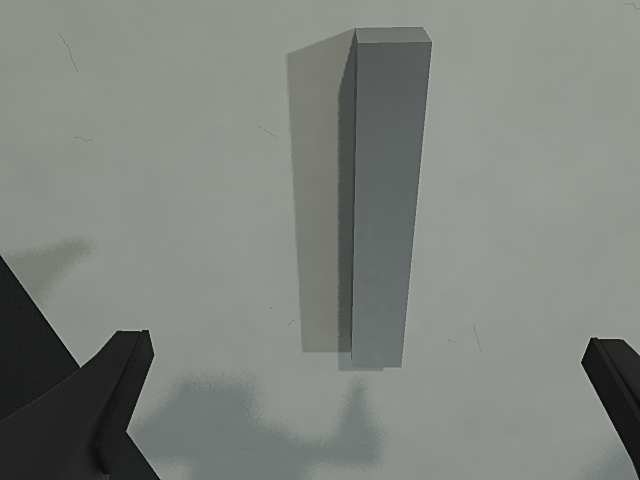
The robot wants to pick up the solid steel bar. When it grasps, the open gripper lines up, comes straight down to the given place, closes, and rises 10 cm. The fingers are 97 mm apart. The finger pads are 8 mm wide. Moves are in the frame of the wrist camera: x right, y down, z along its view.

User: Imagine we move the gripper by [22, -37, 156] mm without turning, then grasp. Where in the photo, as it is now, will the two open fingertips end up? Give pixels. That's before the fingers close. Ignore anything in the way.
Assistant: [290, 213] and [477, 215]

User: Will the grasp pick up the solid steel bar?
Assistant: Yes
